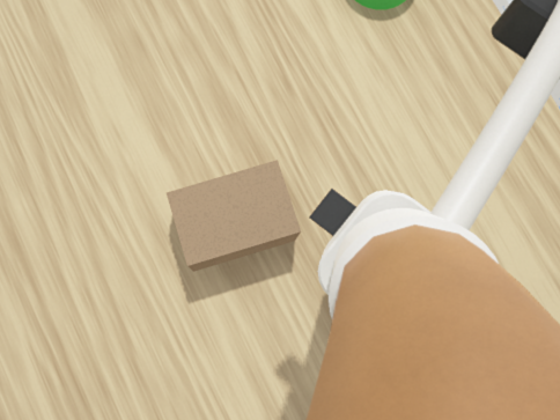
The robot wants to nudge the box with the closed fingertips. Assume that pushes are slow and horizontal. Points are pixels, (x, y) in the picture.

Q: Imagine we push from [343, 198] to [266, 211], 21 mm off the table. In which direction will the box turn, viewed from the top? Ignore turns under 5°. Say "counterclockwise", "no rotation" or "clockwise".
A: no rotation
